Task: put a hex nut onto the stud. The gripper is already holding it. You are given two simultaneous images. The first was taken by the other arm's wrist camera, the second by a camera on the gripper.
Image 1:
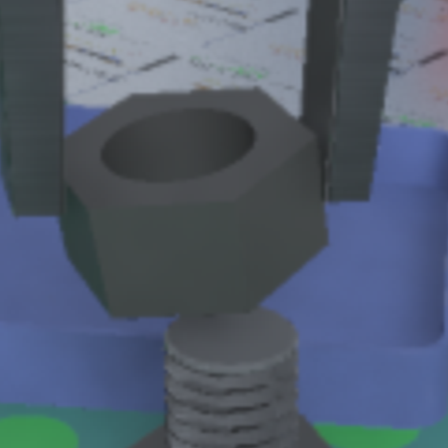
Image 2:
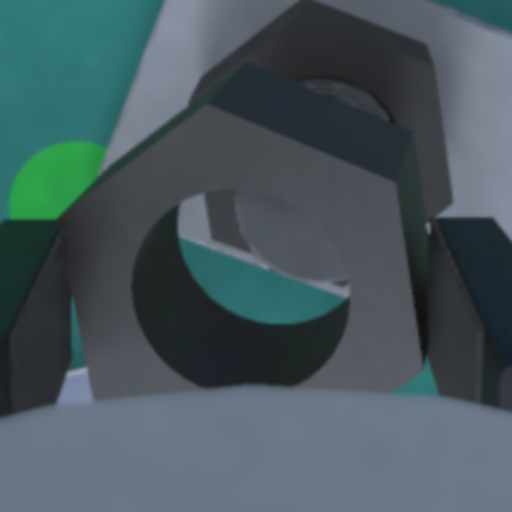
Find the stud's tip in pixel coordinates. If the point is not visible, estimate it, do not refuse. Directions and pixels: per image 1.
[231, 333]
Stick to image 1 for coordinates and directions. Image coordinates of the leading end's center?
[197, 252]
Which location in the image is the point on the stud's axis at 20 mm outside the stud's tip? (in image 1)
[231, 228]
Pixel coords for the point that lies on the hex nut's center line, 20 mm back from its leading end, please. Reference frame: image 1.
[179, 146]
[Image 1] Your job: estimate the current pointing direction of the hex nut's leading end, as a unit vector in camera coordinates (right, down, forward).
[0.08, 0.82, 0.56]
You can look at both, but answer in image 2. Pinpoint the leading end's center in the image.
[275, 231]
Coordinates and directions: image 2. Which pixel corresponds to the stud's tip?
[320, 204]
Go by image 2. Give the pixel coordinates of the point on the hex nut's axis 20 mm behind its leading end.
[240, 293]
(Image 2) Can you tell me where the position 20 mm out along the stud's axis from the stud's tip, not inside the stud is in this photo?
[318, 250]
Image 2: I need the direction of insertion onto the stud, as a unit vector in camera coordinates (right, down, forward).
[-0.06, -0.17, 0.98]
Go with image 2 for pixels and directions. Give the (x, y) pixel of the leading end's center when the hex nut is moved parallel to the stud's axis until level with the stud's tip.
[280, 196]
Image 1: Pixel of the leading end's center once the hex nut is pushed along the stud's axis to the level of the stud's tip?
[198, 334]
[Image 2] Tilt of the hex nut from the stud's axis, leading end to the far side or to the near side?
Near side
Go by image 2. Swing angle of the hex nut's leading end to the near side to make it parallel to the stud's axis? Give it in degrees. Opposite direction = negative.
-4
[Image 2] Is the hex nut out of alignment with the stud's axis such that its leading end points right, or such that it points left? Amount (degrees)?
Right, 8°
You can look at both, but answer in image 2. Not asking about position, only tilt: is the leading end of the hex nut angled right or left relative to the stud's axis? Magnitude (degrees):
Right, 8°
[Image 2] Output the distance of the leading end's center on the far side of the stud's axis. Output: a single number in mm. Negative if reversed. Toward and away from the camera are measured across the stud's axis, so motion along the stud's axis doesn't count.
-0.6
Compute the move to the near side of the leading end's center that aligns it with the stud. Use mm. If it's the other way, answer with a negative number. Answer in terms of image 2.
-0.6
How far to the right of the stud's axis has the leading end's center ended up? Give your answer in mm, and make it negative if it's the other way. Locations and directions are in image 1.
-5.6
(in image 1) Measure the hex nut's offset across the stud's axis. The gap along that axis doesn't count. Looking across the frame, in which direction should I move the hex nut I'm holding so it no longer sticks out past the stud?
To the right.
